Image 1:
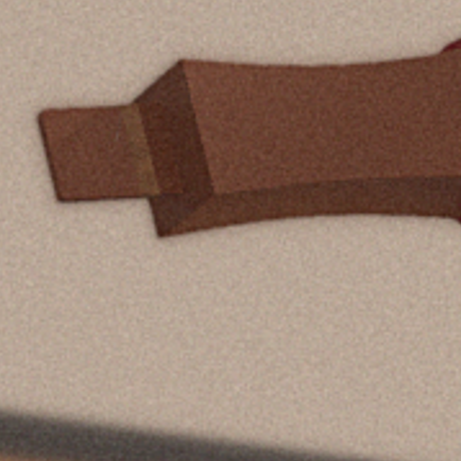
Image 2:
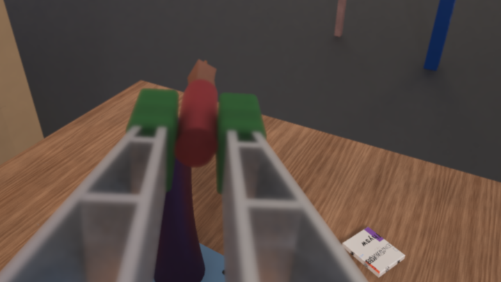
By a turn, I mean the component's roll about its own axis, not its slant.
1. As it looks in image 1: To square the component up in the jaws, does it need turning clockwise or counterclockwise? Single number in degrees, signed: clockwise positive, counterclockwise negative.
26.6
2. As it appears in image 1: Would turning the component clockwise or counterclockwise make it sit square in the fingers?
clockwise
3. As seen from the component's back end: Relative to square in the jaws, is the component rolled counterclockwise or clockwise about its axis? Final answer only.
clockwise
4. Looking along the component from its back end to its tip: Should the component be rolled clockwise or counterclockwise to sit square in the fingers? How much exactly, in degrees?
counterclockwise, 26.6°
